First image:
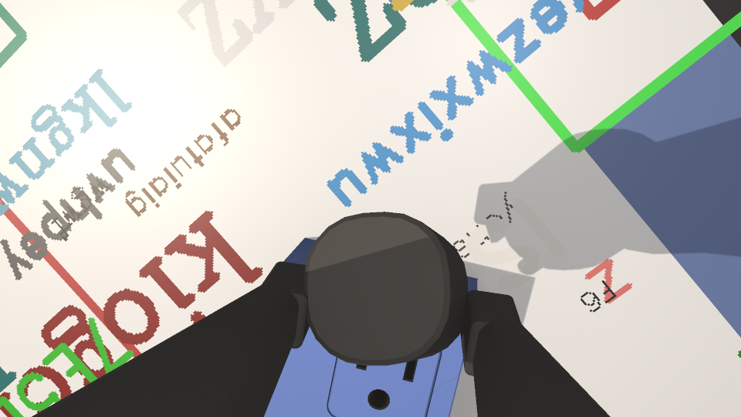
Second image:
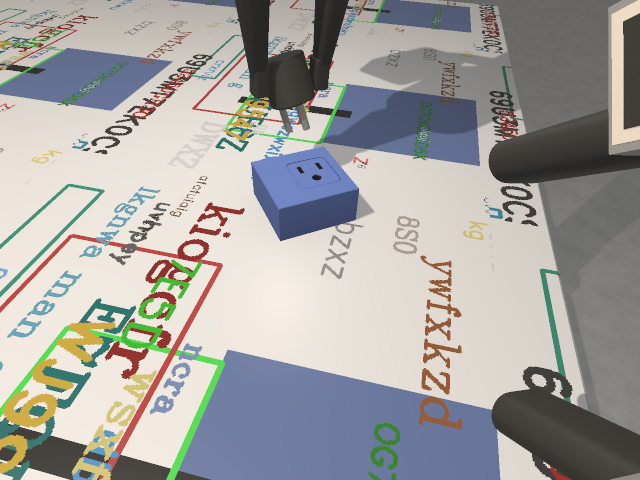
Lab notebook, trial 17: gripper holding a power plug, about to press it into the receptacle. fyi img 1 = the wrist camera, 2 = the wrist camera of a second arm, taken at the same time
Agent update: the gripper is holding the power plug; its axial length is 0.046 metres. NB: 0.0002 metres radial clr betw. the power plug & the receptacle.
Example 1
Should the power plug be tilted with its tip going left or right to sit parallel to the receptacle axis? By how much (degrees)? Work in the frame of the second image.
17 deg left
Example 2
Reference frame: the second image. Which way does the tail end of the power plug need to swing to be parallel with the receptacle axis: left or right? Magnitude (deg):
17 deg right
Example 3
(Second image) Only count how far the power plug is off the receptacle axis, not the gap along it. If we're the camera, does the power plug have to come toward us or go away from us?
toward us
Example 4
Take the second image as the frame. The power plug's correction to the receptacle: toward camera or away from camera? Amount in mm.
Toward camera, 29.5 mm.
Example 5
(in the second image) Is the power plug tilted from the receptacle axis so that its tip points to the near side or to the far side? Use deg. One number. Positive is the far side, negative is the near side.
-14
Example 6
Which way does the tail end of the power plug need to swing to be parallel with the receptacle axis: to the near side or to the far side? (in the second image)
Near side
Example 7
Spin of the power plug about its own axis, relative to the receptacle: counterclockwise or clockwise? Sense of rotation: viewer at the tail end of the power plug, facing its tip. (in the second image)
Counterclockwise
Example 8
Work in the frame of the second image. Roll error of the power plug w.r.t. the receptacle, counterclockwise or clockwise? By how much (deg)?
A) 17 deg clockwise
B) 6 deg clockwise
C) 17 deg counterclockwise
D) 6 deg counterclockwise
C
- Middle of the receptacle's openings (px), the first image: [383, 379]
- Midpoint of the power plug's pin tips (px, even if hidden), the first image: [420, 296]
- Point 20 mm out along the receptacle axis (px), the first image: [372, 416]
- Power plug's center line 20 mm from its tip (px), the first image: [403, 292]
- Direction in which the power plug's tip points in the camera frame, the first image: [0.25, 0.14, 0.96]
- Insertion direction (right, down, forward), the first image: [0.15, -0.22, 0.97]
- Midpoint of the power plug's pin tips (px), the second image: [301, 128]
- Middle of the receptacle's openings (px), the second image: [312, 172]
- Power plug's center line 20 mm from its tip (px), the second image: [292, 98]
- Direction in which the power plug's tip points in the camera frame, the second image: [0.27, 0.83, 0.49]
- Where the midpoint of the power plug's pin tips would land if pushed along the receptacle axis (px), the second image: [301, 146]
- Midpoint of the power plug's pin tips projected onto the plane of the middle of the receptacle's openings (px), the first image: [424, 278]
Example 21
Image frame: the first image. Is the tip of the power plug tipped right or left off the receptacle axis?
Right
